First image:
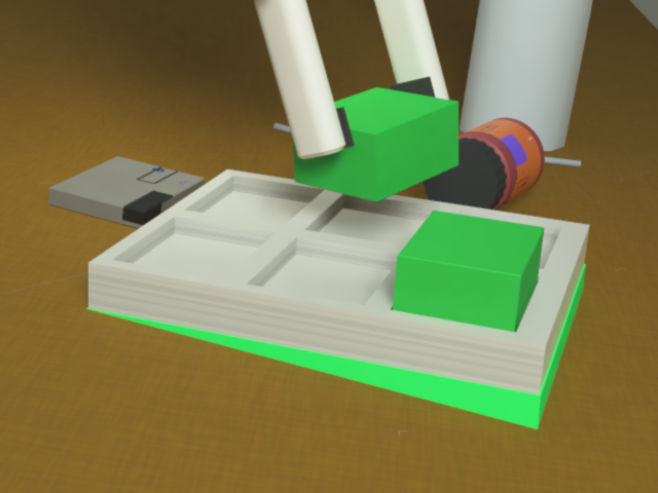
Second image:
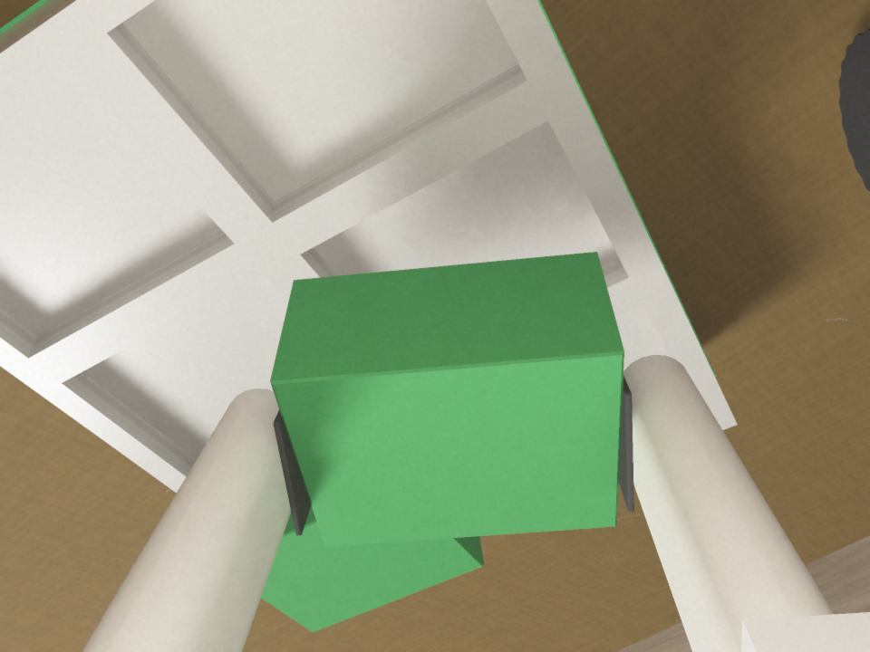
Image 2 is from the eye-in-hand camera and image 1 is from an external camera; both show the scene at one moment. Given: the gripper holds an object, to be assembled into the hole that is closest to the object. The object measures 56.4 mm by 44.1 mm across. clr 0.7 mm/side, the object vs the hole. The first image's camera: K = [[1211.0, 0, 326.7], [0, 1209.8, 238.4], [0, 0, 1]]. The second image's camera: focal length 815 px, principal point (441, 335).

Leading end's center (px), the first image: (377, 174)
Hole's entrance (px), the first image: (375, 218)
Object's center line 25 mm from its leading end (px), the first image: (376, 117)
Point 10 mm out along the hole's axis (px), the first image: (376, 196)
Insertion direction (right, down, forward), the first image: [-0.06, 0.94, 0.34]
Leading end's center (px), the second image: (455, 354)
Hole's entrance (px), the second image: (470, 266)
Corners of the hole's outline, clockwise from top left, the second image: (299, 254), (548, 120), (629, 277), (409, 380)
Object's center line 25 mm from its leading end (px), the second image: (457, 445)
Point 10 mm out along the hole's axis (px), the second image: (476, 295)
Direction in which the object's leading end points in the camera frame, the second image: [0.00, -0.64, 0.77]
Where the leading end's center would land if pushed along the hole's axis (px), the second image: (444, 285)
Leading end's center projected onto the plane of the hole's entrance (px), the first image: (373, 223)
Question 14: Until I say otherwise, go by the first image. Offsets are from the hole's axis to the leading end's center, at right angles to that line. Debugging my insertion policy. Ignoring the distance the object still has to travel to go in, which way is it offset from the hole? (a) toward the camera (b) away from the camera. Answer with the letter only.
a
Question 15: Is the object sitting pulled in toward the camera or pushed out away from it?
Pulled in toward the camera, 8 mm.
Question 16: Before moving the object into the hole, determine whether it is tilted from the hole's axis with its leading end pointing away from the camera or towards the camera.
Away
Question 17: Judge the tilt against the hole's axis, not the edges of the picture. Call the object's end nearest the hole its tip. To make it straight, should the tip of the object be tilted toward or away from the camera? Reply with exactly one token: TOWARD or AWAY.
TOWARD
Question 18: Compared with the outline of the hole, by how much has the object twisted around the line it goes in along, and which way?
Clockwise, 22.9°.
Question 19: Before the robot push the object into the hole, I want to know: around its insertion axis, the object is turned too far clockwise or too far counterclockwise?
Too far clockwise
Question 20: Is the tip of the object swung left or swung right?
It's swung right.
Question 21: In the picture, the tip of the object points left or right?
right
